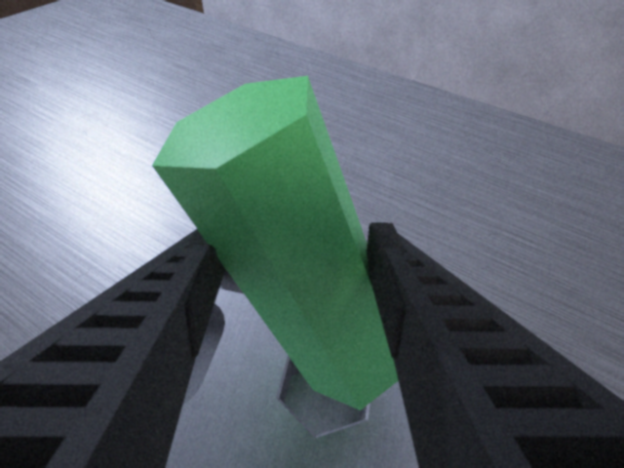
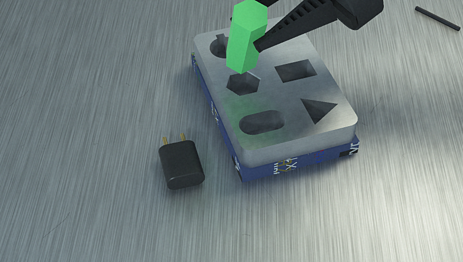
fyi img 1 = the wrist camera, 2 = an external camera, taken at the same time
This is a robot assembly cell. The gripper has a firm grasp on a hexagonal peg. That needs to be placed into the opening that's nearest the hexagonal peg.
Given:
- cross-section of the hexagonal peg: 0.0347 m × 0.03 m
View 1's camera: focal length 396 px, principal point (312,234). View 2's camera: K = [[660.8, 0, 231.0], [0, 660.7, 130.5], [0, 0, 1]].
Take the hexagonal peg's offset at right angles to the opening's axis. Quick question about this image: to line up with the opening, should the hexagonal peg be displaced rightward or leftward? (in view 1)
It should be displaced leftward.
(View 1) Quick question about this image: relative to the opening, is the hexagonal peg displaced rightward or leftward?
It's displaced rightward.
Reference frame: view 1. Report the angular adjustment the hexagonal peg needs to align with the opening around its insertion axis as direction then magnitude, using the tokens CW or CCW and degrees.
CW 13.0
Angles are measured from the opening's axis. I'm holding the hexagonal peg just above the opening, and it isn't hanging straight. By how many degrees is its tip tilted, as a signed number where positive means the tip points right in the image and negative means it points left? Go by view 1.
22.6°
